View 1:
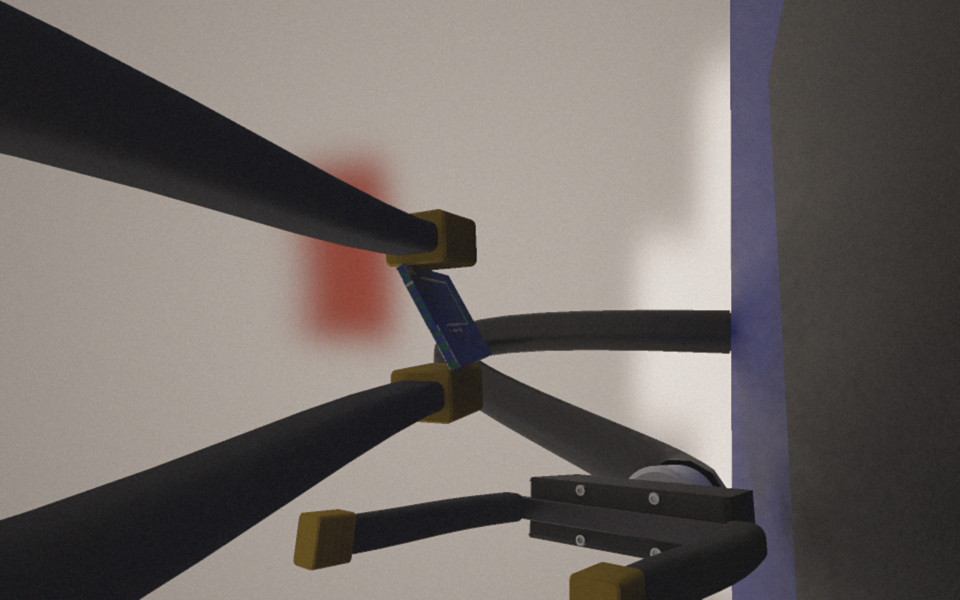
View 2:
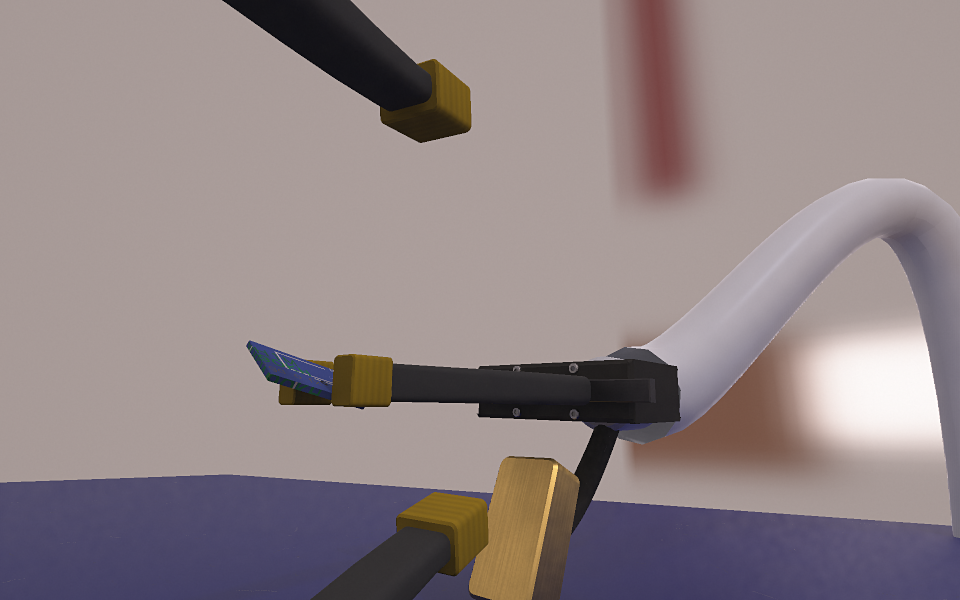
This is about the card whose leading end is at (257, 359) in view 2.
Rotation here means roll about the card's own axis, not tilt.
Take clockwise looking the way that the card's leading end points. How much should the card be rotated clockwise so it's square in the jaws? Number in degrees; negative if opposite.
27
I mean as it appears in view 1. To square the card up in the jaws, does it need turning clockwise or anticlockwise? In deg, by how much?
27 deg clockwise
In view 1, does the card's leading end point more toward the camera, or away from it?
away
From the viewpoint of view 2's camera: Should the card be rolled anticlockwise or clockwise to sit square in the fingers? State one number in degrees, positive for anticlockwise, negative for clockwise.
27
